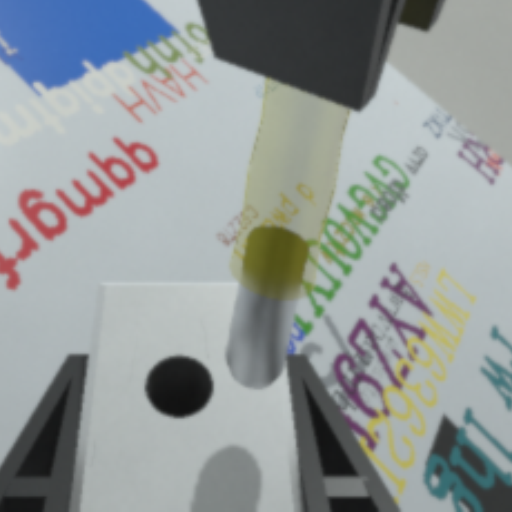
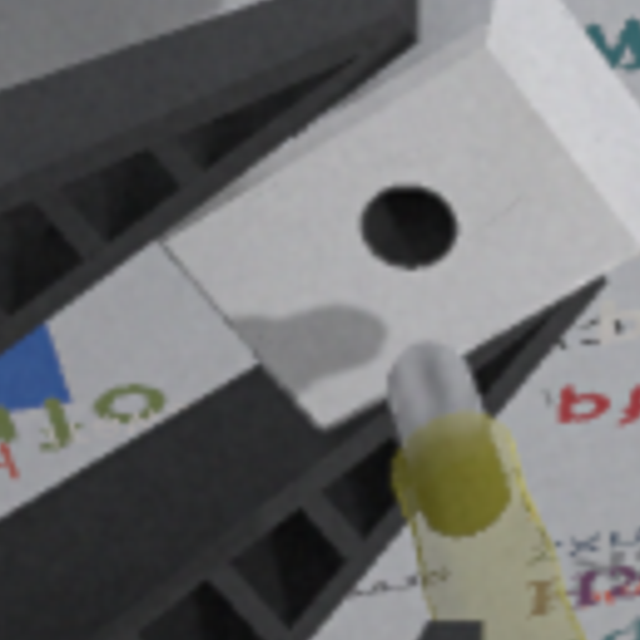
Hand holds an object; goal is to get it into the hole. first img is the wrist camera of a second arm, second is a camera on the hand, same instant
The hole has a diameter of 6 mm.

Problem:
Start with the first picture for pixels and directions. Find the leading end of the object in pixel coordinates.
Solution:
[251, 373]
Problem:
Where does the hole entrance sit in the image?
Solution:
[179, 385]
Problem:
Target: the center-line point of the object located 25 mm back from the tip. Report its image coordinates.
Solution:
[305, 107]
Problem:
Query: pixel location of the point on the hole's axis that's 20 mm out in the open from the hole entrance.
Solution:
[178, 225]
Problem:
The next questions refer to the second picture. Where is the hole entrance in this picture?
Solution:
[408, 227]
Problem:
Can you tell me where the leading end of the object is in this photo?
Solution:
[423, 367]
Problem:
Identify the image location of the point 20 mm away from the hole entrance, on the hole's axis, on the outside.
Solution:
[364, 425]
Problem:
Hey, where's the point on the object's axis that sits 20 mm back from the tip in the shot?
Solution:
[494, 587]
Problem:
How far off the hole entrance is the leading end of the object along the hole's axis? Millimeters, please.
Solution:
5 mm
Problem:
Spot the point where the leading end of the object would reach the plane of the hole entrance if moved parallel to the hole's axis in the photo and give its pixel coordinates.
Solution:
[432, 316]
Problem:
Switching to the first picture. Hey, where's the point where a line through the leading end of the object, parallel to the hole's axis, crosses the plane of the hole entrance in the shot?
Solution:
[249, 413]
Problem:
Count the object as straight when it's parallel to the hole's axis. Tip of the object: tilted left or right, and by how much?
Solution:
Left by 8.3°
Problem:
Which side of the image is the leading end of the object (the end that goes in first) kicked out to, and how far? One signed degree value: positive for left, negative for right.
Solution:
8.3°
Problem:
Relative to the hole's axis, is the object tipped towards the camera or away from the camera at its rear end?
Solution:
Away
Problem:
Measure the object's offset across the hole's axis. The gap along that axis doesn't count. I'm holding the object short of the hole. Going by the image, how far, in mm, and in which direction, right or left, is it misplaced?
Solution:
7 mm, right
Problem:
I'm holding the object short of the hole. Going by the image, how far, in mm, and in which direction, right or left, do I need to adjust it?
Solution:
7 mm, left
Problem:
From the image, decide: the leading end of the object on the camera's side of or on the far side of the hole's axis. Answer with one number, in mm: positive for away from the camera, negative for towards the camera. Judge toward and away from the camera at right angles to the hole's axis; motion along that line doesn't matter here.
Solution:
-2
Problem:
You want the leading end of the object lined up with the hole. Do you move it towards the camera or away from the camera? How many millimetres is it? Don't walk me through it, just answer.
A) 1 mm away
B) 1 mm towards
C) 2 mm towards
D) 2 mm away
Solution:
D
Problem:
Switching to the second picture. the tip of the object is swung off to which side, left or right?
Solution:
left
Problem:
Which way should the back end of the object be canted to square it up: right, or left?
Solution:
It should be canted left.
